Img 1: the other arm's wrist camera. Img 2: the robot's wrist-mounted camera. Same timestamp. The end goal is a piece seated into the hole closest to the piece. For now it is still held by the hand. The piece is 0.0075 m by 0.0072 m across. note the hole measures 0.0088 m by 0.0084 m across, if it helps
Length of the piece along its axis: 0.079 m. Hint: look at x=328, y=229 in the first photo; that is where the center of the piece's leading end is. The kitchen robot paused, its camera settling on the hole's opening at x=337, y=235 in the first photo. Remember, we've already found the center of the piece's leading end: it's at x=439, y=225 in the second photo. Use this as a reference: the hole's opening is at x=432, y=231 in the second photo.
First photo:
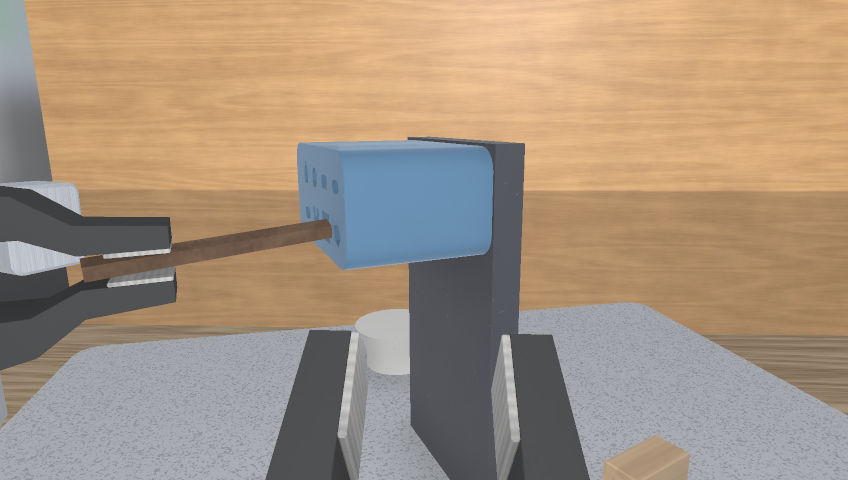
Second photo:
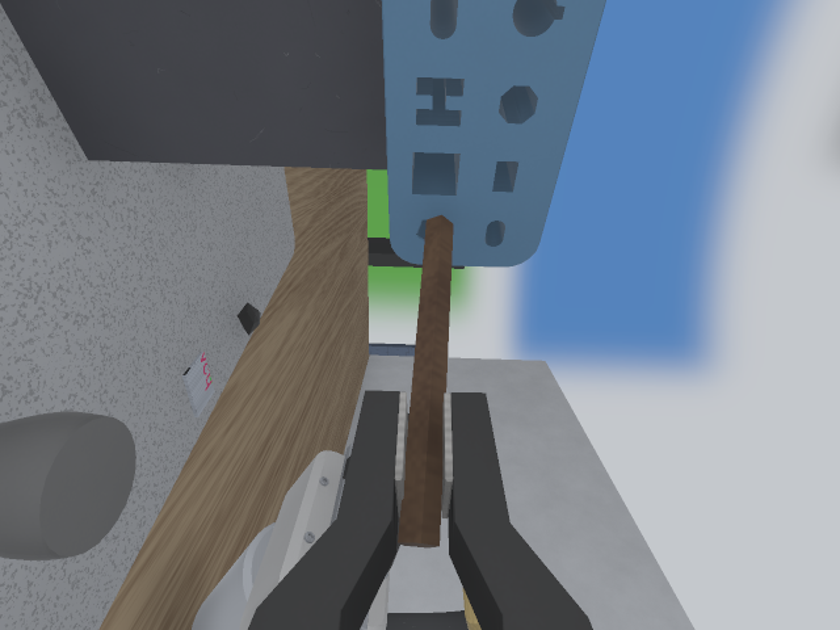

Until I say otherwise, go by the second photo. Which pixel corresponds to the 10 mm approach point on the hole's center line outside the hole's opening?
x=432, y=254
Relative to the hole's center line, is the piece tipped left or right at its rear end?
Left
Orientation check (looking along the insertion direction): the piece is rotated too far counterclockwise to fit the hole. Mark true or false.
True
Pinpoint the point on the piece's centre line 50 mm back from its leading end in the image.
x=427, y=395
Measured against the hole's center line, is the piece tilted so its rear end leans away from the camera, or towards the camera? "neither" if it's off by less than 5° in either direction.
Away
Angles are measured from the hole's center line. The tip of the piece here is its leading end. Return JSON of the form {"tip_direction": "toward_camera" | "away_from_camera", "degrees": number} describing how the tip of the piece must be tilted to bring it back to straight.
{"tip_direction": "away_from_camera", "degrees": 10}
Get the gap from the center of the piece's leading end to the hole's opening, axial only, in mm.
2.3 mm
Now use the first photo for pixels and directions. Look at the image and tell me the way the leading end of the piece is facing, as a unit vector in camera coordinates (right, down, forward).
[0.83, -0.17, 0.53]
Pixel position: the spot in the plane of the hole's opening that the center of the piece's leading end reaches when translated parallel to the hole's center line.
x=334, y=228
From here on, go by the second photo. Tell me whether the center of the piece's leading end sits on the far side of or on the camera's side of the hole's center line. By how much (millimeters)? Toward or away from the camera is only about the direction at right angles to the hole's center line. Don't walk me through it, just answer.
Camera's side, 4.0 mm
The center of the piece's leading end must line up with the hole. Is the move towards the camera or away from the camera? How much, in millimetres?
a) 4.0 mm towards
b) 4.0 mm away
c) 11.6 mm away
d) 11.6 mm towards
b
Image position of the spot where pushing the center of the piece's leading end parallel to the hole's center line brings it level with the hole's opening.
x=439, y=220
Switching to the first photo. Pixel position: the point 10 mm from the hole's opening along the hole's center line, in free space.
x=310, y=237
